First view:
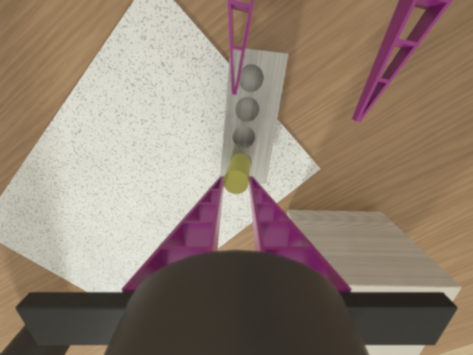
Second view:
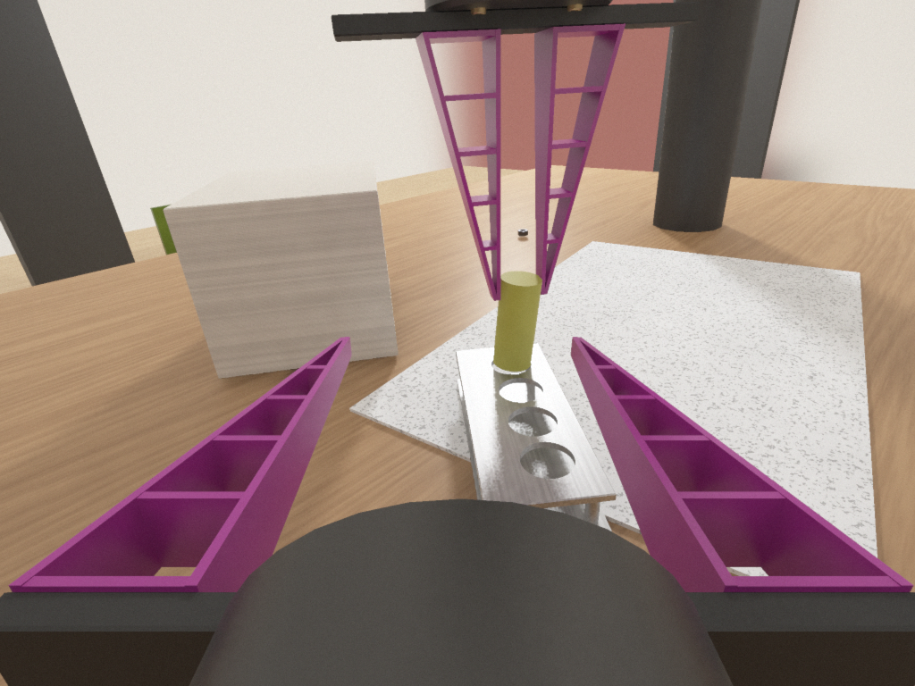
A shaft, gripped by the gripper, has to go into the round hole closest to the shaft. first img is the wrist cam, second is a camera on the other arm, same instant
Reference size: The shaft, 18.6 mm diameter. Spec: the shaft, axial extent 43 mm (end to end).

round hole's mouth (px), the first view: (240, 163)
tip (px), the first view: (240, 163)
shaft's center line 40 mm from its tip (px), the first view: (236, 180)
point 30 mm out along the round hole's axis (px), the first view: (241, 176)
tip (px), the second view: (511, 361)
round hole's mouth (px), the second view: (511, 363)
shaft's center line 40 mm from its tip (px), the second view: (520, 285)
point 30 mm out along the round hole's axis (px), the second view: (510, 307)
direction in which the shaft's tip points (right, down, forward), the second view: [-0.05, 0.88, 0.47]
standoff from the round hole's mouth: 1.1 mm
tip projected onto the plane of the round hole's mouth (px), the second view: (511, 363)
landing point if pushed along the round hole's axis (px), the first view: (240, 163)
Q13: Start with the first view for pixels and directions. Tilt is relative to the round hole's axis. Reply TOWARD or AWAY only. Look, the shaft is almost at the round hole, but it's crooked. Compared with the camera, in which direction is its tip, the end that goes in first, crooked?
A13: AWAY
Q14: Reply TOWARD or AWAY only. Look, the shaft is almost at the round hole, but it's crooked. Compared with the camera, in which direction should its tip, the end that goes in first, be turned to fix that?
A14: TOWARD
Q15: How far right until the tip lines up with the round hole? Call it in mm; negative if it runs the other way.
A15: 0.4
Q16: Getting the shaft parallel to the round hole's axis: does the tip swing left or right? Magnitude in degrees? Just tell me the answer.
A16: left, 5°
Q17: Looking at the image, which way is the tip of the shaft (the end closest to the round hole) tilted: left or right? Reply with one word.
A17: right
